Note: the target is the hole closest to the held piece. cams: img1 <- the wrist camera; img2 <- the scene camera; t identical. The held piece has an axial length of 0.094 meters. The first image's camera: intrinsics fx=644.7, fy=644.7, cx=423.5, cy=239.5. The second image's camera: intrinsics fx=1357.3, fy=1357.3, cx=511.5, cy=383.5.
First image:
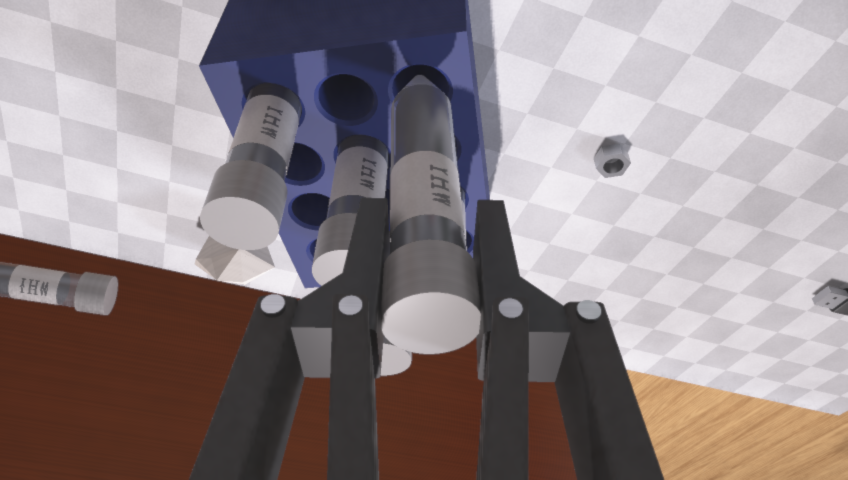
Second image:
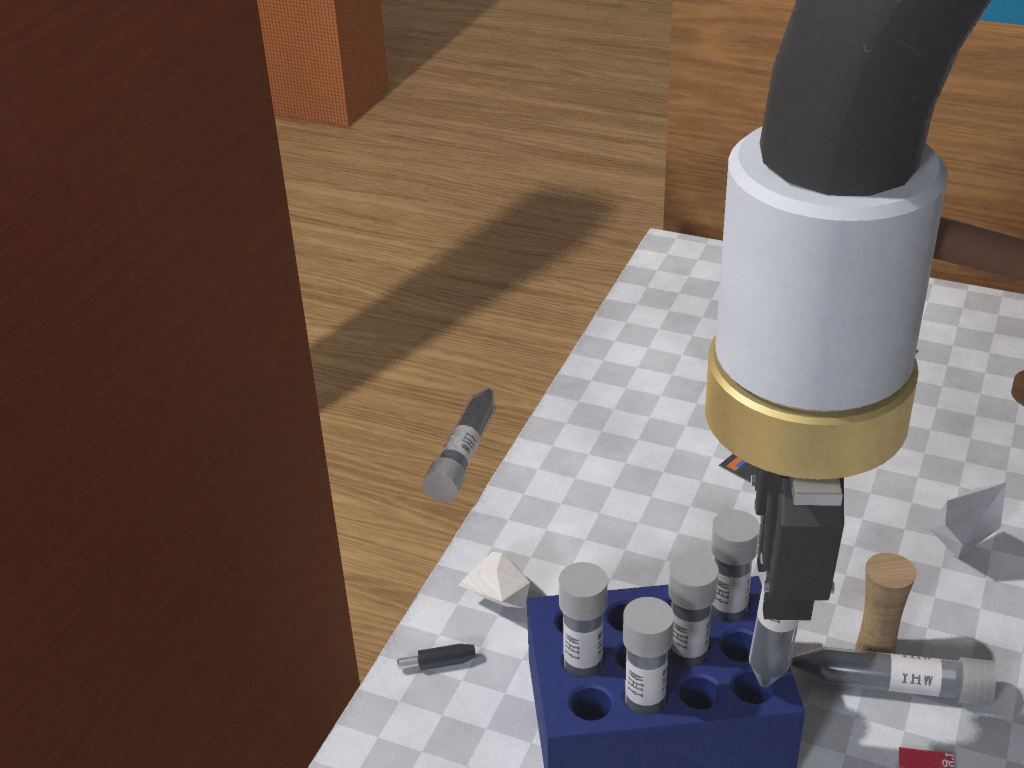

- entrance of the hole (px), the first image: (420, 91)
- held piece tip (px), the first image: (419, 81)
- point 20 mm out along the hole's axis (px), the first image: (418, 131)
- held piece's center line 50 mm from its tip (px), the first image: (424, 187)
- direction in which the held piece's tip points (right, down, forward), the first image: [-0.03, -0.72, 0.70]
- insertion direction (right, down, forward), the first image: [0.02, -0.74, 0.67]
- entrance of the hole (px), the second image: (753, 685)
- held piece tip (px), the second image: (764, 683)
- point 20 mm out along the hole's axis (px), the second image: (756, 655)
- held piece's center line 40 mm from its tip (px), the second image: (776, 625)
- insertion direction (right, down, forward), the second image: [0.03, 0.80, 0.60]
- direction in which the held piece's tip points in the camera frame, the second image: [-0.01, 0.76, 0.65]
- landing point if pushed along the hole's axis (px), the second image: (764, 685)
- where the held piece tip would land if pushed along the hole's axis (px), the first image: (419, 78)
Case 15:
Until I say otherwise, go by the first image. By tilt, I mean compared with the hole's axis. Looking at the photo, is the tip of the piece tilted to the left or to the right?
To the left.
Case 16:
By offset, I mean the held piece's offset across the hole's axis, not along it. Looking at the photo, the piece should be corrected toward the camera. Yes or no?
No
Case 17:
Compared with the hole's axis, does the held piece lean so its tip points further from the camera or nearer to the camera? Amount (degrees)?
further, 3°
